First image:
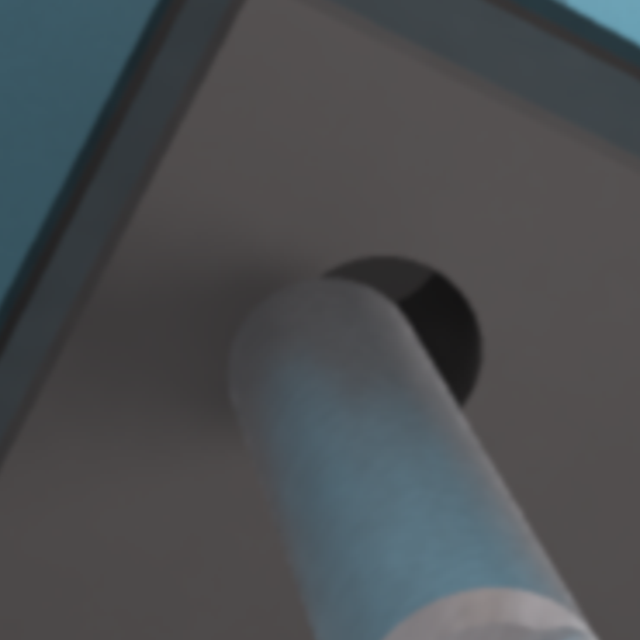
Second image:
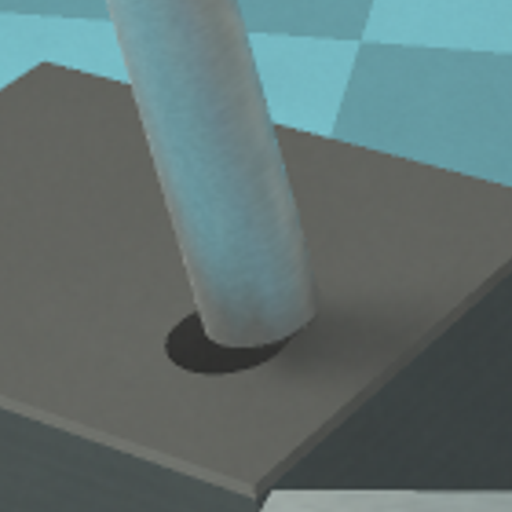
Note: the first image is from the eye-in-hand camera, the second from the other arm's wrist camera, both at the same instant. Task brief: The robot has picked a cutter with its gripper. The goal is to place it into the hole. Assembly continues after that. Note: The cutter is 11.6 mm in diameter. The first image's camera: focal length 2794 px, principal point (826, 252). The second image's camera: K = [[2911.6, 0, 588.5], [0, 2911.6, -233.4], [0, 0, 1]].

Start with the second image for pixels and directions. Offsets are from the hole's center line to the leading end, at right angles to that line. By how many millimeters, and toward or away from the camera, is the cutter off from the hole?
0.9 mm toward the camera.
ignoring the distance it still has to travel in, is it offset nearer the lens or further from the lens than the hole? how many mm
nearer the lens, 0.9 mm
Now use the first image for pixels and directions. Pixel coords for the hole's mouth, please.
(382, 352)
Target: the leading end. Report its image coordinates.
(321, 364)
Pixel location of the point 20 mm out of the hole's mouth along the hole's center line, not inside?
(399, 461)
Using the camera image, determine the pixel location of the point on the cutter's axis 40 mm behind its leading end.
(431, 600)
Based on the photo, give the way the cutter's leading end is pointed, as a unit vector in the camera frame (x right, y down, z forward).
[-0.30, -0.25, 0.92]
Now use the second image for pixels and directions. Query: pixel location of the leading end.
(265, 321)
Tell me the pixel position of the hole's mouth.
(229, 336)
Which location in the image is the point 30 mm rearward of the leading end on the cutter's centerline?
(188, 54)
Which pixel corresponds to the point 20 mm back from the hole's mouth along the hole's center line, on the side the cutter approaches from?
(199, 158)
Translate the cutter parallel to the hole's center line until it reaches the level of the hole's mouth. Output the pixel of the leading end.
(267, 334)
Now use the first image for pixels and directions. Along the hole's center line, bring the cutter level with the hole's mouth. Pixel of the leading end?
(320, 356)
